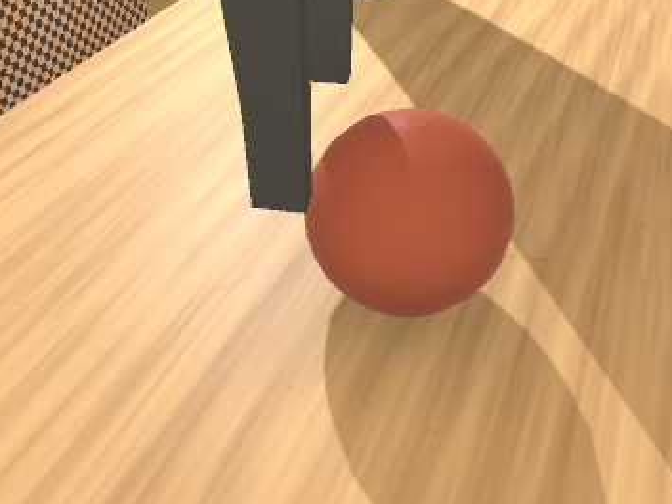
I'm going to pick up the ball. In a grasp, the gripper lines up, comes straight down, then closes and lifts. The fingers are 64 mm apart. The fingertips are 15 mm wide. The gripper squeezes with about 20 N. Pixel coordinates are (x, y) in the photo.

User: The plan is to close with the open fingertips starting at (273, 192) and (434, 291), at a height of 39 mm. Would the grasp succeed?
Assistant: No
